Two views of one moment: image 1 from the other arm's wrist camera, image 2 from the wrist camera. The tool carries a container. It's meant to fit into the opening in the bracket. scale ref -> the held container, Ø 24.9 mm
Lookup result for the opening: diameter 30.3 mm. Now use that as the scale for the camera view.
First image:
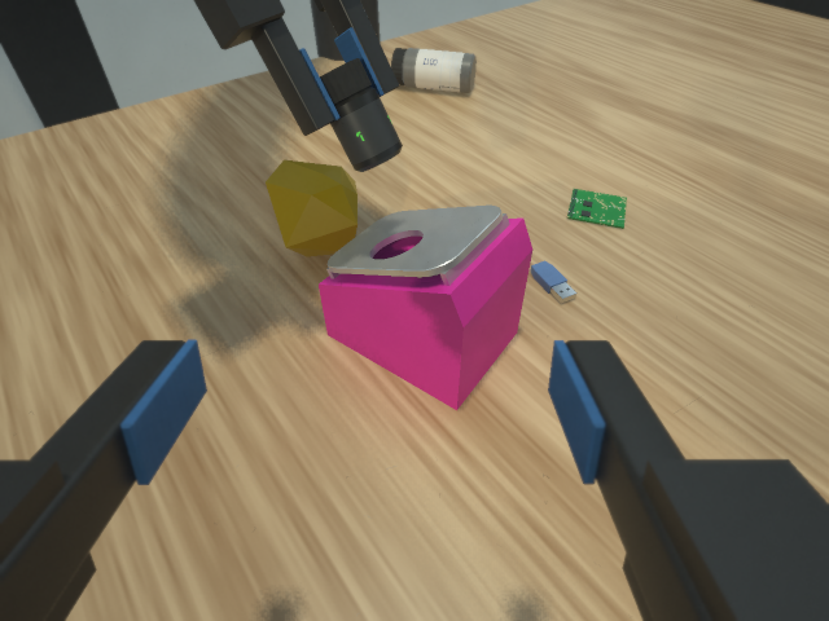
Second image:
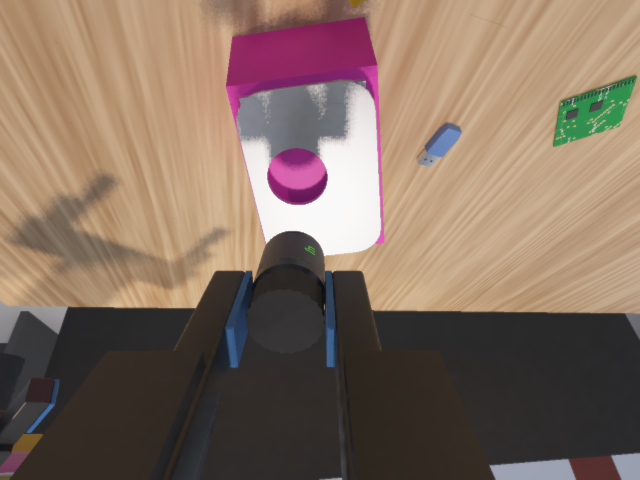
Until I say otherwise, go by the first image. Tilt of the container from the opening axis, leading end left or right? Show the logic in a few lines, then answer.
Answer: Leading end at (380, 161)
30 mm back along its center line: (349, 99)
If it were straight, that would be at (354, 97)
The difference has a component of 5.1 px left
At about 2.27 px/mm, that's 5.1 / 2.27 = 2.2 mm
Its tail end leans asin(2.2 / 30) = 4° that way, so its leading end points right
Final answer: Right

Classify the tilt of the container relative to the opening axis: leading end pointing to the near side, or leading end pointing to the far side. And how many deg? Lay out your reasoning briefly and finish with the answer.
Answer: If it were straight, the container would be seen about 78° from end-on
It's seen about 84° from end-on
Its tail end leans 84 - 78 = 6° to the far side, so its leading end points to the near side
Final answer: 6 degrees to the near side

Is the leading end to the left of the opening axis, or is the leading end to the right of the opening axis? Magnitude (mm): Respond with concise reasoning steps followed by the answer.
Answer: Leading end at (380, 161), opening at (396, 244)
Gap along the axis ≈ 45.5 mm
Pushed straight in, it lands at (415, 246)
Its miss has a component of 16.8 px right
Scale that way ≈ 1.95 px/mm
Offset = 16.8 / 1.95 = 8.6 mm
Final answer: 8.6 mm right

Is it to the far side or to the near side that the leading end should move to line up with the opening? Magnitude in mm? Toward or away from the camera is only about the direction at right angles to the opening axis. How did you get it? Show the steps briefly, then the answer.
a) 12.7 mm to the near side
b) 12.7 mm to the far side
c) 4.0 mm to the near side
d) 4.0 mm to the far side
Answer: The first image: leading end at (380, 161), opening at (396, 244)
The second image: leading end at (293, 256), opening at (297, 178)
Let g be the gap along the axis, d the offset away from the first image's camera, and s the offset to the right in the first image
s ≈ 8.6 mm
In the first image it looks 37.9 mm out along the axis: 0.93 g + 0.36 d - 0.01 s = 37.9
In the second image it looks 31.5 mm out along the axis: 0.38 g - 0.83 d + 0.41 s = 31.5
Solving: g = 45.8 mm, d = -12.7 mm
Final answer: b
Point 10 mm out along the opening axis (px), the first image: (389, 227)
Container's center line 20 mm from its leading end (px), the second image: (290, 282)
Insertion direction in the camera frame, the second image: [-0.01, -0.53, 0.85]
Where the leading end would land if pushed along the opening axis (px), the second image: (298, 206)
